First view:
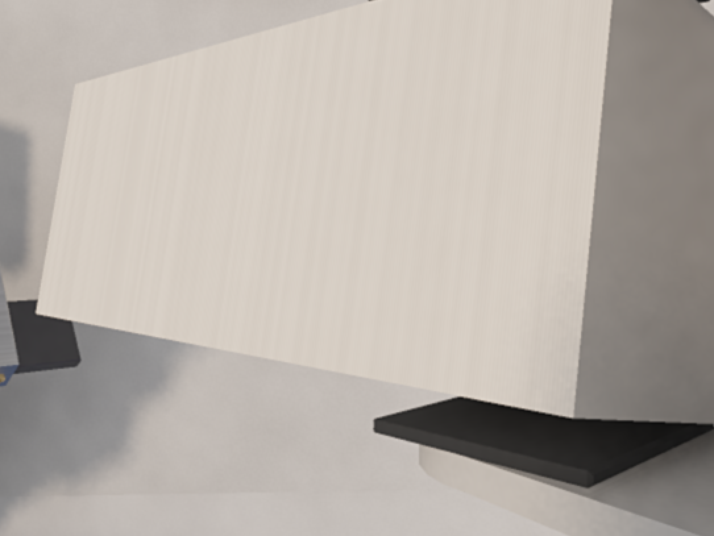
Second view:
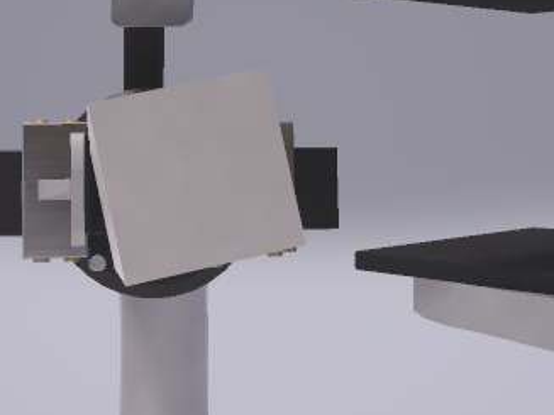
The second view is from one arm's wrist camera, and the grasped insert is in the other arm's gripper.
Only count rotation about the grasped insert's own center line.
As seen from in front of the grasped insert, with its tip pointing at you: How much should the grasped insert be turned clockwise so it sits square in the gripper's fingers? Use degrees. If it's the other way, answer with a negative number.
+11
